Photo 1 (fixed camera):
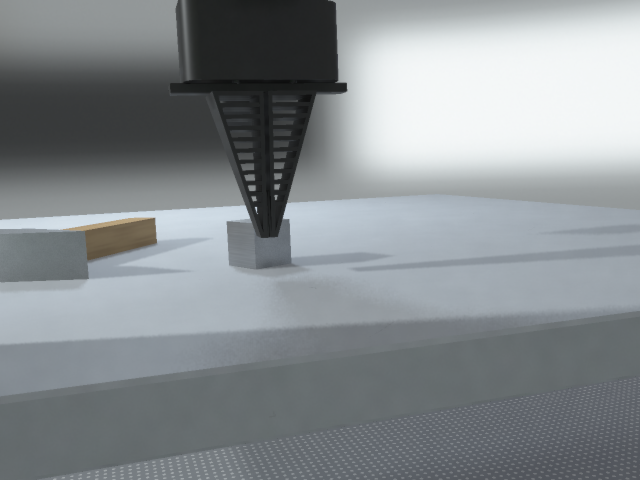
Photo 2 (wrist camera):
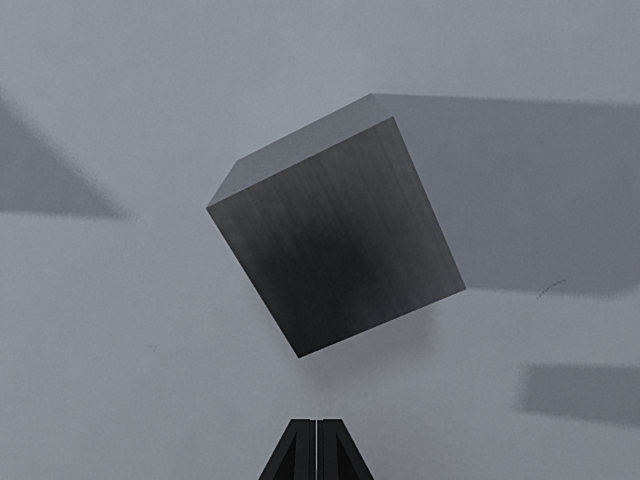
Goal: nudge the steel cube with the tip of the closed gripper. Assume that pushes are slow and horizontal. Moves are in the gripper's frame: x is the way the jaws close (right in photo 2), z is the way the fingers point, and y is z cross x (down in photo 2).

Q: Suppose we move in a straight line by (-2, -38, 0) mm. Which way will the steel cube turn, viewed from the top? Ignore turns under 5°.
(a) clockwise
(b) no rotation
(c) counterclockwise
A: a
